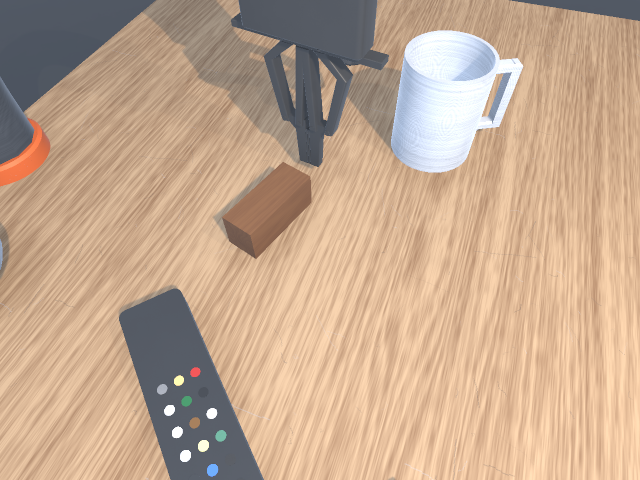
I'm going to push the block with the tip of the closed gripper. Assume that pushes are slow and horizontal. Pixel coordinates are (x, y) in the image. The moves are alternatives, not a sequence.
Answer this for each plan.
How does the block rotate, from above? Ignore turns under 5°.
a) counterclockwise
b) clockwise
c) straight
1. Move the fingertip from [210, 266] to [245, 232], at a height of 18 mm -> c
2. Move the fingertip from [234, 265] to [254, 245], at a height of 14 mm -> c
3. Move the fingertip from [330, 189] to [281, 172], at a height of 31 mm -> a
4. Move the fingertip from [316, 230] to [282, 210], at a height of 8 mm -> a
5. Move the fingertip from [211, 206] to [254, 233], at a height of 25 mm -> a
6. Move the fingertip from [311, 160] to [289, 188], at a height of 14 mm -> c
